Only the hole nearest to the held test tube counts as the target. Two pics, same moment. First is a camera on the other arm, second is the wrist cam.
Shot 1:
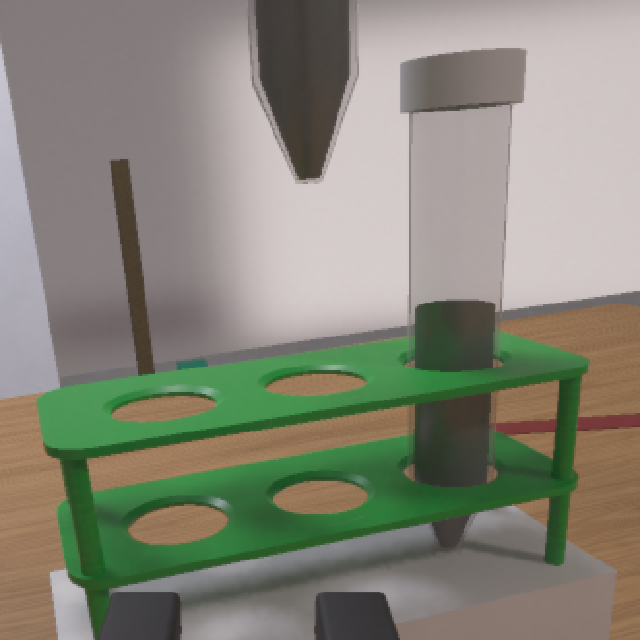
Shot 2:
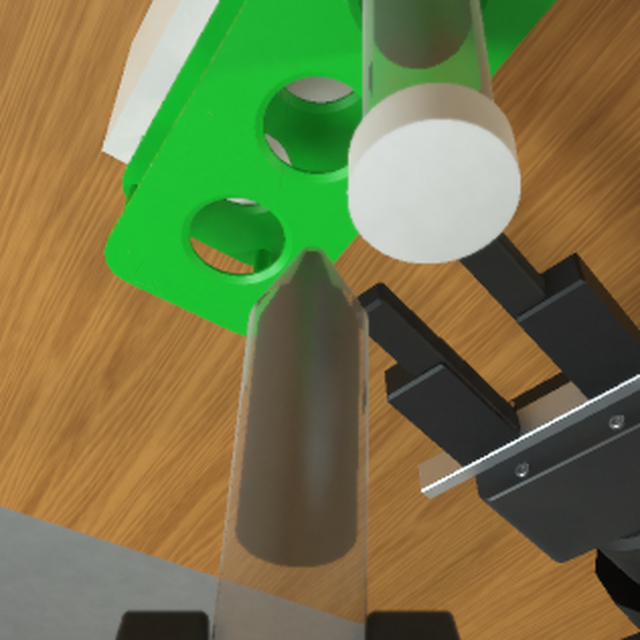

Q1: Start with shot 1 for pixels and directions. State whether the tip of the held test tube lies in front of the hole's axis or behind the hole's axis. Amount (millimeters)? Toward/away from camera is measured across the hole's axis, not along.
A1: 0 mm
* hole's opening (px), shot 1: [315, 378]
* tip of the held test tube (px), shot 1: [309, 183]
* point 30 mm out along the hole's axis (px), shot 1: [309, 247]
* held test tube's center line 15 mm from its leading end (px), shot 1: [306, 106]
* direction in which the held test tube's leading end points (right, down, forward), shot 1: [0.07, 0.92, 0.38]
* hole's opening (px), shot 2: [316, 130]
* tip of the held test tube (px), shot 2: [312, 257]
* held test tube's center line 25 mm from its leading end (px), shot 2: [307, 348]
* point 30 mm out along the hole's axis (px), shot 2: [312, 215]
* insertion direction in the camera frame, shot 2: [0.05, -0.80, 0.60]
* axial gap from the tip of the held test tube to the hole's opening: 43 mm
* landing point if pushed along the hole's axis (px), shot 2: [319, 129]
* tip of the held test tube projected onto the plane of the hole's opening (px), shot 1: [317, 378]
